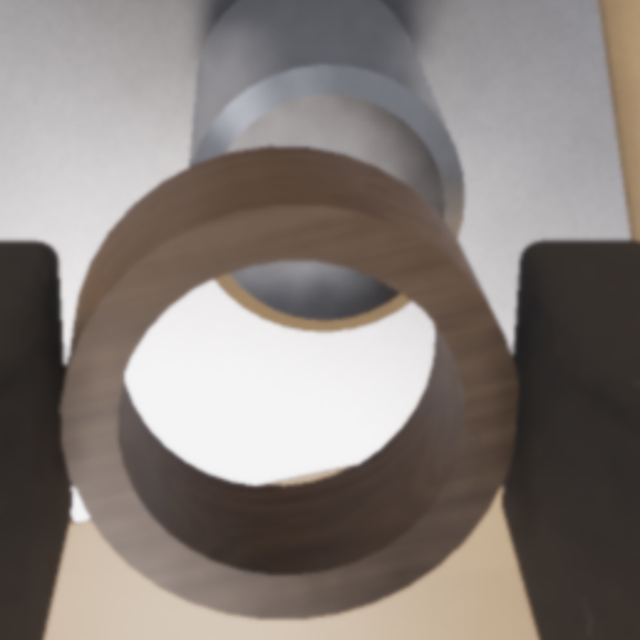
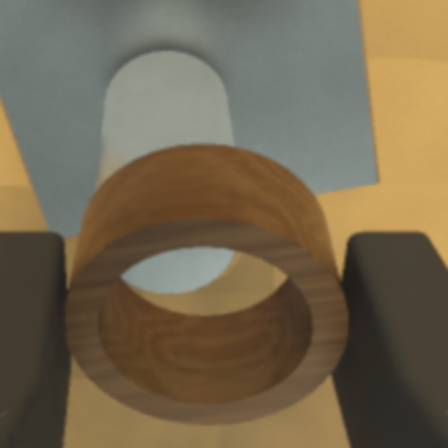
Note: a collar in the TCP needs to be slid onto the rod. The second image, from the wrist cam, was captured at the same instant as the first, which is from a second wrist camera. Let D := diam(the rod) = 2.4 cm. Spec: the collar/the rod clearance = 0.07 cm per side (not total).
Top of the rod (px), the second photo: (169, 243)
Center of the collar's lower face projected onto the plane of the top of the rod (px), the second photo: (199, 201)
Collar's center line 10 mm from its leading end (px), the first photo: (287, 396)

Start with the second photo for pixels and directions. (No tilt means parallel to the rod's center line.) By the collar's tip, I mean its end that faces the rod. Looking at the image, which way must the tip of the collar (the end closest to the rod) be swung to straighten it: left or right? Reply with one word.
left
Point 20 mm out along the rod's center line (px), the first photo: (340, 297)
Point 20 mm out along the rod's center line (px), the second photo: (171, 345)
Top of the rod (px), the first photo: (327, 211)
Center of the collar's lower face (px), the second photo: (203, 246)
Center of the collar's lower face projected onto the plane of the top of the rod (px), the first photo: (275, 300)
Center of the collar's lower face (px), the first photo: (278, 345)
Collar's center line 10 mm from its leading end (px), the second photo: (203, 299)

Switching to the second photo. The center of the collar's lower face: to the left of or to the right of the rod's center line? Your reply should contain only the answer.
Right

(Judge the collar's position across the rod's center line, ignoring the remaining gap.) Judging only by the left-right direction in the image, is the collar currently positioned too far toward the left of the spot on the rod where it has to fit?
No

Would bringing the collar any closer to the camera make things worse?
Yes

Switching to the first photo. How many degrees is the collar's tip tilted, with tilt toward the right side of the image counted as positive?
-2°

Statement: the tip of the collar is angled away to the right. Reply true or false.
false
